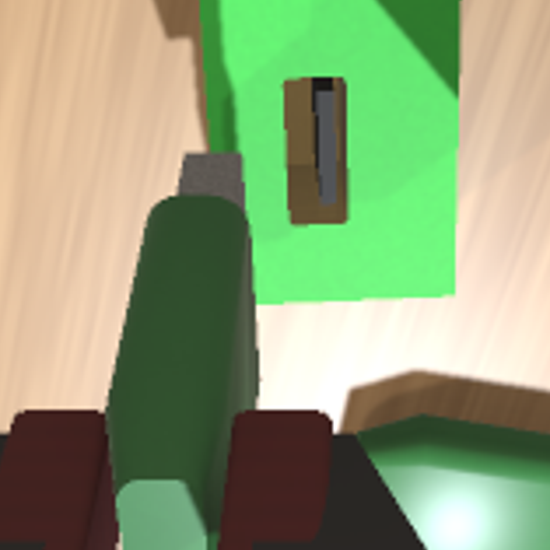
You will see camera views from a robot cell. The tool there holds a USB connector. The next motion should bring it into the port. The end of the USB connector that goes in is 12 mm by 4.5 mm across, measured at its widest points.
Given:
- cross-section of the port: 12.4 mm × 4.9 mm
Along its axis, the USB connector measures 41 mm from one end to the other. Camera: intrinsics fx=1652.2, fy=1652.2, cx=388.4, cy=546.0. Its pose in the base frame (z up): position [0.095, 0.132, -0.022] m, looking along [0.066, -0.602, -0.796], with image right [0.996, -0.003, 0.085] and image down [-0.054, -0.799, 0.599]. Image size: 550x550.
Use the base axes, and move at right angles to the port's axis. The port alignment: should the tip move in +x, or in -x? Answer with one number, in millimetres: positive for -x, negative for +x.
-8.0

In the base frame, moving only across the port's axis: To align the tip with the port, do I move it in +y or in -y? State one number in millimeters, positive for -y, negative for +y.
-3.7

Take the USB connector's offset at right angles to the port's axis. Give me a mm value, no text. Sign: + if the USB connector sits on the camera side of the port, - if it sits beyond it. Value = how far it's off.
-3.6

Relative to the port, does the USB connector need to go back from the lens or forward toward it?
Forward toward the lens, 3.6 mm.

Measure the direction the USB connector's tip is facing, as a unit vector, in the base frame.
[0.09, 0.07, -0.99]

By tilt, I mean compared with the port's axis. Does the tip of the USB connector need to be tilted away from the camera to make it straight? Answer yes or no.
yes

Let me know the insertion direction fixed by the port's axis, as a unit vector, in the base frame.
[0.00, 0.00, -1.00]

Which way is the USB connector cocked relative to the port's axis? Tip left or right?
Right

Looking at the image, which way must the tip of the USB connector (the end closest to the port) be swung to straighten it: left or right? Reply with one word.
left

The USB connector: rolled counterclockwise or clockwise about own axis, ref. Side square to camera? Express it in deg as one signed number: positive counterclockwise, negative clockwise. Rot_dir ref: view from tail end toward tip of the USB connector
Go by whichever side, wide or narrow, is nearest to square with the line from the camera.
11.5

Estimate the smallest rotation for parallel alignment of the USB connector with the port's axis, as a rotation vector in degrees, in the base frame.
[-4, 5, 0]

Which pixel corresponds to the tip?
[218, 220]

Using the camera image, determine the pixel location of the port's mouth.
[316, 153]

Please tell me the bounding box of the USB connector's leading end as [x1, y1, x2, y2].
[183, 150, 251, 285]

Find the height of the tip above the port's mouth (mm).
3.6

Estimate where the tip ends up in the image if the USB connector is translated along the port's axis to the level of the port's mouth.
[218, 200]

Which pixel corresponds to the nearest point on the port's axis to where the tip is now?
[318, 172]

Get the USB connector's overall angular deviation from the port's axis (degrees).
6.3
